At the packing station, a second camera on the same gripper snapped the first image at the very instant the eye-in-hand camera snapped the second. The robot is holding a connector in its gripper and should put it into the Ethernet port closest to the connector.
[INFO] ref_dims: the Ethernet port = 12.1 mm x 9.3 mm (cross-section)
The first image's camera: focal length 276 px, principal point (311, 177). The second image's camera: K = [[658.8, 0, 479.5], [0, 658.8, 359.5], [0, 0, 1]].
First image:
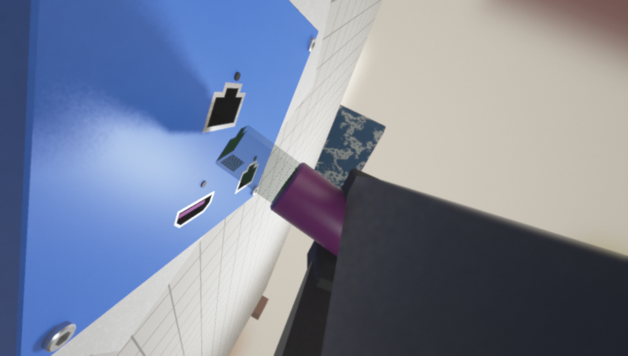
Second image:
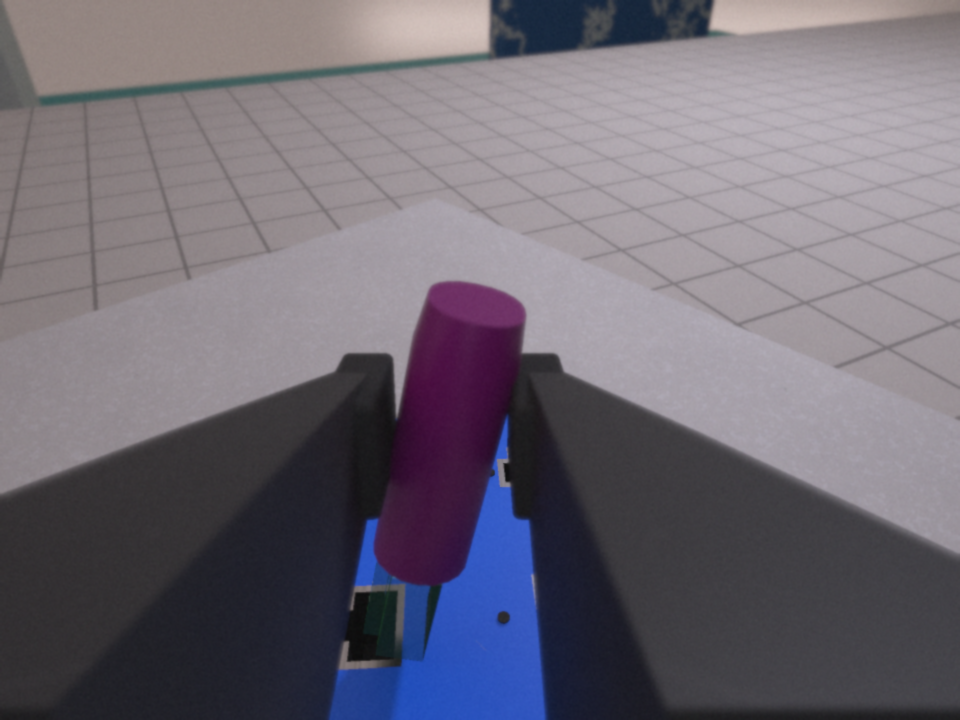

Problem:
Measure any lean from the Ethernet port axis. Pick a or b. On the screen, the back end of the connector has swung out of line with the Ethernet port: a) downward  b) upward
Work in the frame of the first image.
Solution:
a
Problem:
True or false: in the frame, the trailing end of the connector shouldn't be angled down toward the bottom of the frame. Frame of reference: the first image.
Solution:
True
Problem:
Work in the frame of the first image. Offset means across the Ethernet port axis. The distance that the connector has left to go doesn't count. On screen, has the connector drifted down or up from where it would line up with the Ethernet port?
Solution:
Down
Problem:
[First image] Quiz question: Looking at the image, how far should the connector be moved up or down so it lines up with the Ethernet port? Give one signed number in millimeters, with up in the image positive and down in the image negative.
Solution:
+6.4 mm
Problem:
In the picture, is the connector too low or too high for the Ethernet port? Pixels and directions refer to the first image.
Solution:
It's too low in the picture.
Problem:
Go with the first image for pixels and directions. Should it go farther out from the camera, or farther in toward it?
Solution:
Farther out from the camera, 2.7 mm.
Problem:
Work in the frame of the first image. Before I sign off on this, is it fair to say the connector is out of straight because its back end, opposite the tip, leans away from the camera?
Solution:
Yes
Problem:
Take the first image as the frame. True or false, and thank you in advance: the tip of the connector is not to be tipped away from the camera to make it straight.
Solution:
False
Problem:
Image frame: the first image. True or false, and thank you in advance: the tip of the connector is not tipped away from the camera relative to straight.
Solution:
True
